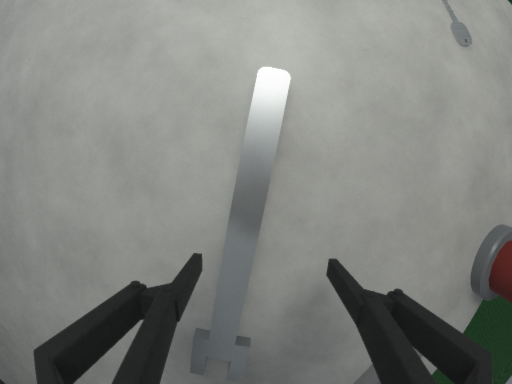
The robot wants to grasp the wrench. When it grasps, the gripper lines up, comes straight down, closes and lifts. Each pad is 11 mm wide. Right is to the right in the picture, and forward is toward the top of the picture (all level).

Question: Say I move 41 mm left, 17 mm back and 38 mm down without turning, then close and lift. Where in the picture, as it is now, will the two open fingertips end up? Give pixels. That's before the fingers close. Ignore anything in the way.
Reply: [162, 260] and [258, 268]

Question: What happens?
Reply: It's held firmly, and lifts cleanly.

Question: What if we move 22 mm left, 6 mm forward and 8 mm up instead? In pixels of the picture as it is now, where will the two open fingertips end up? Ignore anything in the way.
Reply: [163, 256] and [295, 265]

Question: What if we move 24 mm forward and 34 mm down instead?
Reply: [209, 211] and [317, 216]
